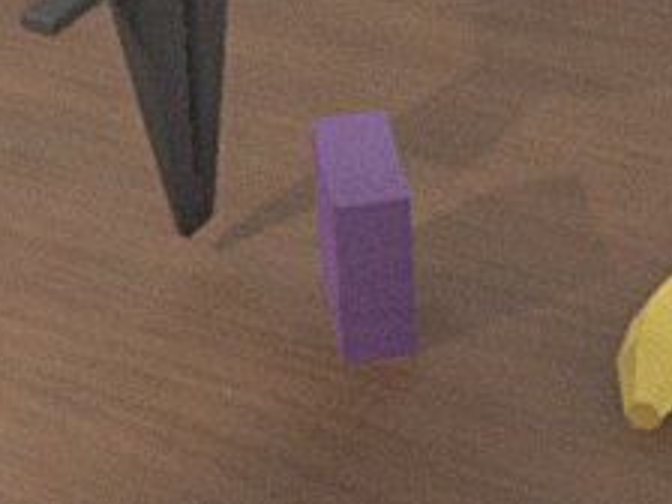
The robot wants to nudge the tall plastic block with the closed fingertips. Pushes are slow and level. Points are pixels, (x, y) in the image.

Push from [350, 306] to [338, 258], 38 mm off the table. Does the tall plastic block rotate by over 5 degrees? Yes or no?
Yes
